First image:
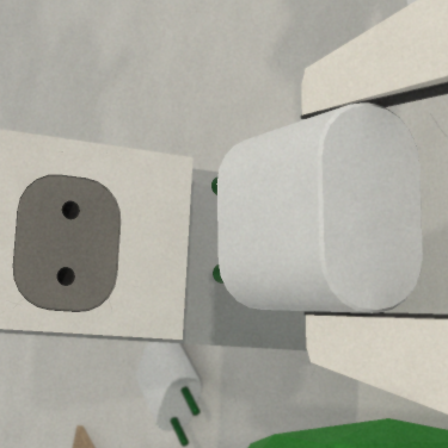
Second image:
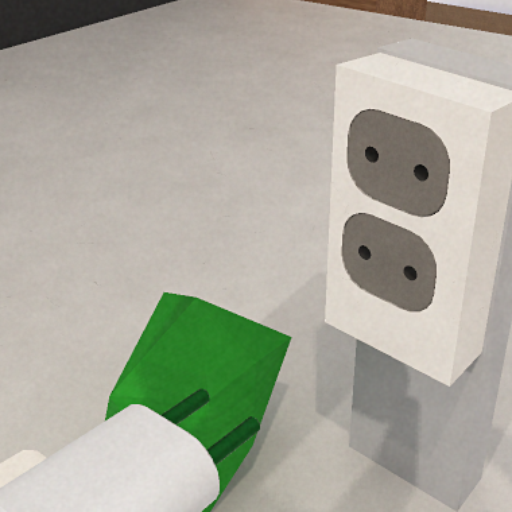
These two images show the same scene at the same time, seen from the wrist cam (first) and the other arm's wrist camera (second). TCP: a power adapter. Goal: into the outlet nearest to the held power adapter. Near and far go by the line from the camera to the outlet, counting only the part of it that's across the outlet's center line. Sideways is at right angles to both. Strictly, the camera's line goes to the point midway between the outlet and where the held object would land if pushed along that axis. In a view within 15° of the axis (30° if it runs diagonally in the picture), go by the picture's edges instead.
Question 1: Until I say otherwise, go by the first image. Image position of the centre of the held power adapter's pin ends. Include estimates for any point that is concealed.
(219, 229)
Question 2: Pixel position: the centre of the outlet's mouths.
(68, 243)
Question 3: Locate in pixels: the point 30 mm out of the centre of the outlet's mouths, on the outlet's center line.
(104, 235)
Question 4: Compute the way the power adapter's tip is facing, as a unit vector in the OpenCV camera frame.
[-0.38, 0.07, 0.92]
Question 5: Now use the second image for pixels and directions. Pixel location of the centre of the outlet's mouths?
(387, 262)
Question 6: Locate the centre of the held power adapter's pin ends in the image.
(230, 408)
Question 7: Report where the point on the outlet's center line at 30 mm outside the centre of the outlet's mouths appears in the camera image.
(328, 303)
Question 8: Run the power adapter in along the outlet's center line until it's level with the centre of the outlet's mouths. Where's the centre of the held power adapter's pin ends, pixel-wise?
(382, 293)
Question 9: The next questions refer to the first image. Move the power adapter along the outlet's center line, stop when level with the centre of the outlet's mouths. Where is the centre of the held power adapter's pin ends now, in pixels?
(110, 249)
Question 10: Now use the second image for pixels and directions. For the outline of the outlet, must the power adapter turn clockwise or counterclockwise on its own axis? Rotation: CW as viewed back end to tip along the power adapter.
clockwise
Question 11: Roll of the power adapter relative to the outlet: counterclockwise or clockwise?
counterclockwise
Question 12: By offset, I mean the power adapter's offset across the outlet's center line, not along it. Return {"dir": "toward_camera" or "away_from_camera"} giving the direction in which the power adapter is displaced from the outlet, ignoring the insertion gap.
{"dir": "away_from_camera"}
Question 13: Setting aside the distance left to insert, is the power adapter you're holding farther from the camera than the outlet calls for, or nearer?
Farther
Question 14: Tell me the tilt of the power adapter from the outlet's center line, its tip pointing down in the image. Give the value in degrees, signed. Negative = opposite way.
1
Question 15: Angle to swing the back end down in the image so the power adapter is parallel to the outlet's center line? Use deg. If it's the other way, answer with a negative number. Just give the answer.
1
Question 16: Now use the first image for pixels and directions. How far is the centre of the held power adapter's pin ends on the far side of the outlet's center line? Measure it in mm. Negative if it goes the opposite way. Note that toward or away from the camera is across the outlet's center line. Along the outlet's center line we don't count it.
12
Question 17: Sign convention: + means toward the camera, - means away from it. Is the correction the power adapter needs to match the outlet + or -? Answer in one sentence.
The correction is +.
